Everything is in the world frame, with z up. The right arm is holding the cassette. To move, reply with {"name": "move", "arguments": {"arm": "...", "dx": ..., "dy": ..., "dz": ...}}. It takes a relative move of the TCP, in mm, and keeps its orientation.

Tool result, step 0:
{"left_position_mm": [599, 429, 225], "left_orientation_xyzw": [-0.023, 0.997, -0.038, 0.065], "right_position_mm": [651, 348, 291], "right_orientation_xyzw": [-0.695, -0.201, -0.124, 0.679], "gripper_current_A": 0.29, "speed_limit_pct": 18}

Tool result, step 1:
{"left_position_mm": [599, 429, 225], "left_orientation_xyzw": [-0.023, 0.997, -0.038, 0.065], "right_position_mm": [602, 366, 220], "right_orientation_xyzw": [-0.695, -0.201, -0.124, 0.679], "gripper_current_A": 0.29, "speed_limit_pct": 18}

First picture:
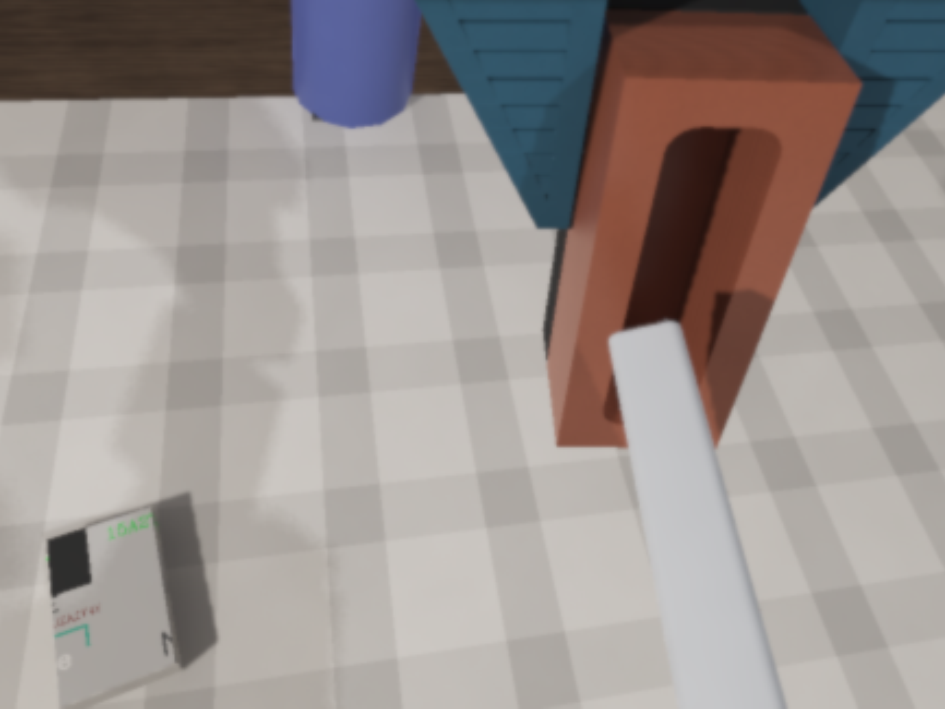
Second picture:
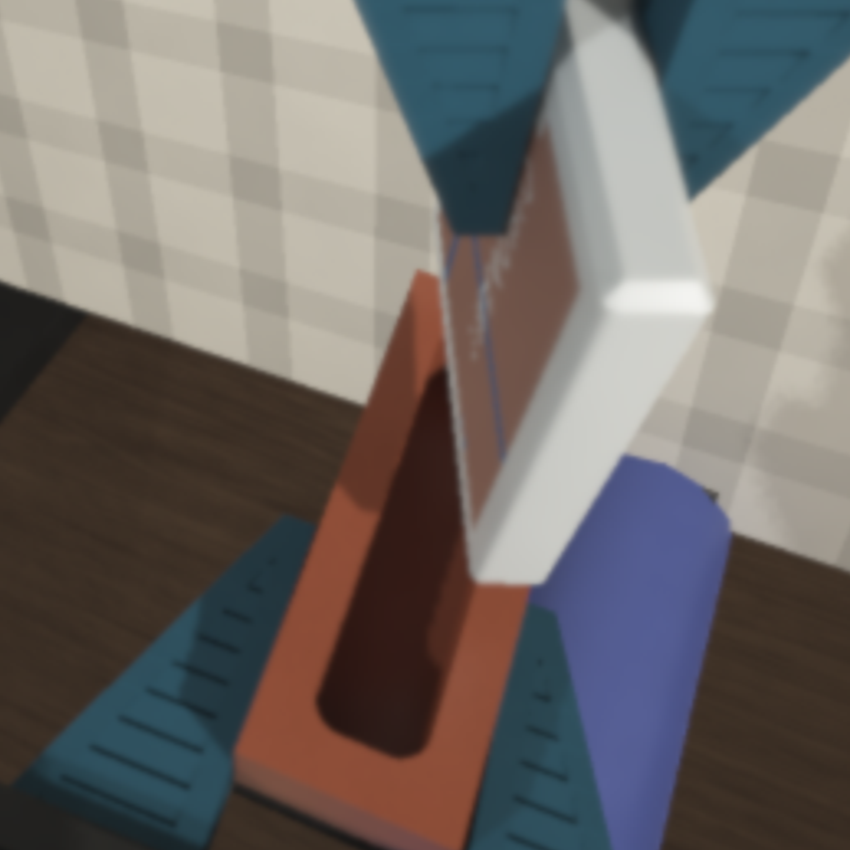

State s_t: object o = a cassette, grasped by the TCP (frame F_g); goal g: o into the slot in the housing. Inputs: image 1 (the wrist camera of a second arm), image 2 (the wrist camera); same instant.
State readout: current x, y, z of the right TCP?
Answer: [602, 366, 220]
